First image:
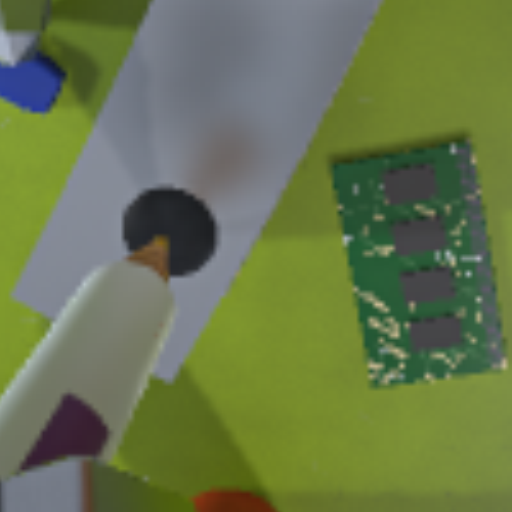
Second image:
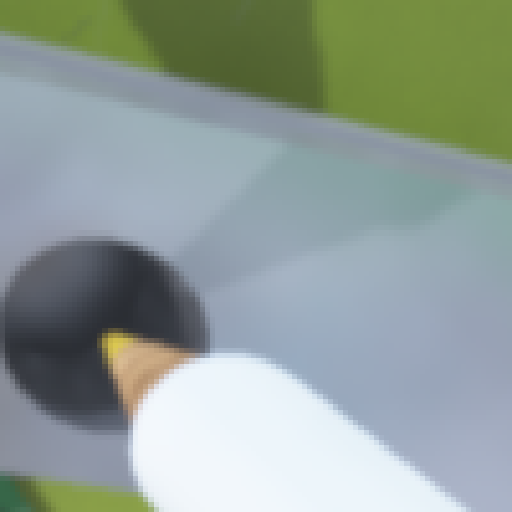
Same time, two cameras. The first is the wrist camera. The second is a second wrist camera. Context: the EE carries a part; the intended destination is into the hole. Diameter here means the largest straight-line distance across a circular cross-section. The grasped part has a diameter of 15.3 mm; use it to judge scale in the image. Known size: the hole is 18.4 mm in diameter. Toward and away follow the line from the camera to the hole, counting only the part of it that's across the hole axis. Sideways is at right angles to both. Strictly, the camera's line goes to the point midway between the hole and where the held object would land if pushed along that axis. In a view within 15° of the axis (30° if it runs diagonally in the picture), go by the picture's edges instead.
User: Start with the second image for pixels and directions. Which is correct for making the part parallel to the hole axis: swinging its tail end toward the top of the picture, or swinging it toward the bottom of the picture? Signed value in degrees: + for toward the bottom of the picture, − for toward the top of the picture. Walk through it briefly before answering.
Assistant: Leading end at (113, 342)
30 mm back along its center line: (218, 436)
If it were straight, that would be at (169, 408)
The difference has a component of 34.9 px toward the bottom of the picture
At about 12.24 px/mm, that's 34.9 / 12.24 = 2.9 mm
Its tail end leans asin(2.9 / 30) = 6° that way, so its leading end points toward the top of the picture
=> -6

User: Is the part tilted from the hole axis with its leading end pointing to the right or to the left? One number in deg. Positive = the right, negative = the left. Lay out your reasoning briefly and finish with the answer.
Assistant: Leading end at (113, 342)
30 mm back along its center line: (218, 436)
If it were straight, that would be at (169, 408)
The difference has a component of 42.8 px to the right
At about 12.98 px/mm, that's 42.8 / 12.98 = 3.3 mm
Its tail end leans asin(3.3 / 30) = 6° that way, so its leading end points to the left
=> -6
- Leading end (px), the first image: (162, 241)
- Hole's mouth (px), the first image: (169, 232)
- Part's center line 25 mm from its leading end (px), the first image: (136, 288)
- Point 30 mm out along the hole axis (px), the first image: (119, 302)
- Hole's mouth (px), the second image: (106, 337)
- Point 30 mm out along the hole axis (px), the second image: (161, 400)
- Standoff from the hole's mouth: 4.3 mm
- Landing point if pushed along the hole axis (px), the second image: (106, 334)
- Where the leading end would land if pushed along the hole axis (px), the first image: (168, 232)

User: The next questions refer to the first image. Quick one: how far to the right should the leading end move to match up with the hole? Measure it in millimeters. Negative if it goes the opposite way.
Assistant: 0.2

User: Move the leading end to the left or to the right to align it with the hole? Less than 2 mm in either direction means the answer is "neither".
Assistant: neither

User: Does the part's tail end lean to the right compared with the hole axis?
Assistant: Yes
